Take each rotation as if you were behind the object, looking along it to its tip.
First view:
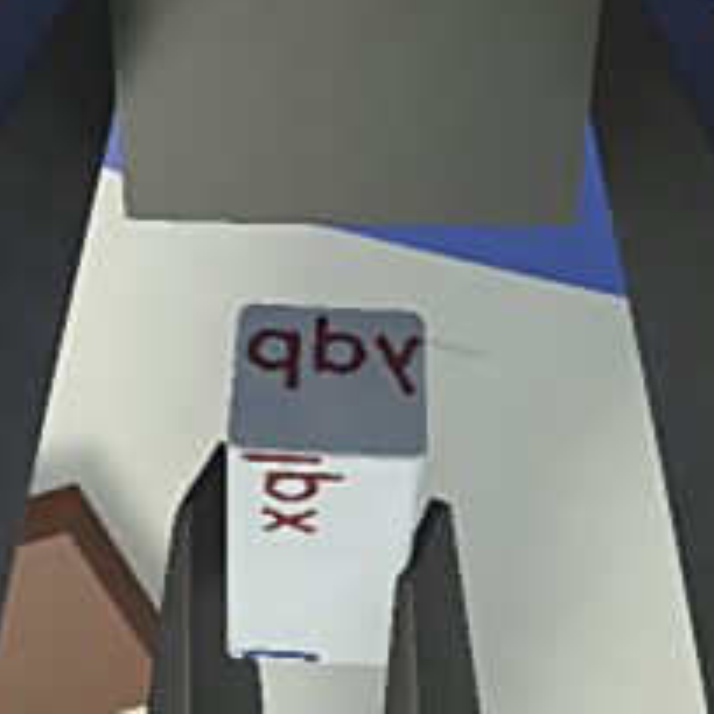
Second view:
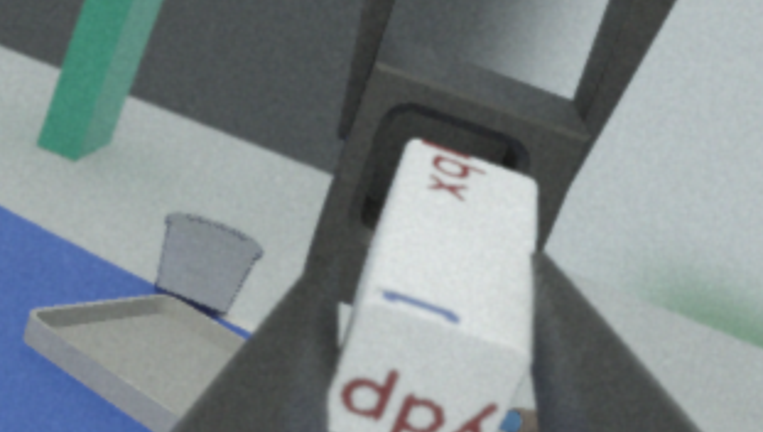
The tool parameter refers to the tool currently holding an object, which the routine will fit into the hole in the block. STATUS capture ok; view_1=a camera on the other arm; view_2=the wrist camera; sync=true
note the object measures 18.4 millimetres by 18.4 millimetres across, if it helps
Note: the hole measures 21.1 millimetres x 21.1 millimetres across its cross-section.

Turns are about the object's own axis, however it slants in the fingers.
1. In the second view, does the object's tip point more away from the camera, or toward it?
away
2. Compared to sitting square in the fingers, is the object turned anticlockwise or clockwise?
clockwise
